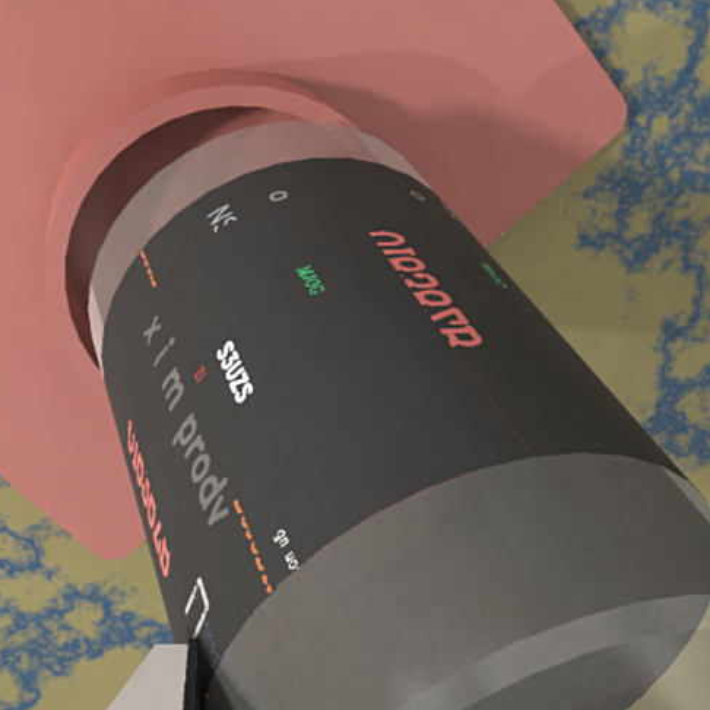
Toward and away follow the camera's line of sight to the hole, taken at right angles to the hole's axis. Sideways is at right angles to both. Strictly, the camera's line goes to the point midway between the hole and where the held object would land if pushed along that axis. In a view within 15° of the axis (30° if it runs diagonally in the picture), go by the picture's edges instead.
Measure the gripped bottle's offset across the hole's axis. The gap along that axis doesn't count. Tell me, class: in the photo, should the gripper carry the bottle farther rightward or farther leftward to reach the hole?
It should carry it farther leftward.
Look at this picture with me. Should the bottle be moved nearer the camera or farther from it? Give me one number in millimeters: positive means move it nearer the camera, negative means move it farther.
-2.8 mm
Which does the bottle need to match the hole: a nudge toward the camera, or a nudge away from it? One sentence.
It needs a nudge away from the camera.
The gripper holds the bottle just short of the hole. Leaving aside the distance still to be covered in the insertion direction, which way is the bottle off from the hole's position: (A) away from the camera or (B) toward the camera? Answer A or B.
B
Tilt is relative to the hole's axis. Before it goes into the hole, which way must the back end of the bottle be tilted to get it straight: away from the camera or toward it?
The back end must be tilted 16.5° toward the camera.
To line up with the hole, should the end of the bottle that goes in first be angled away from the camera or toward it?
away
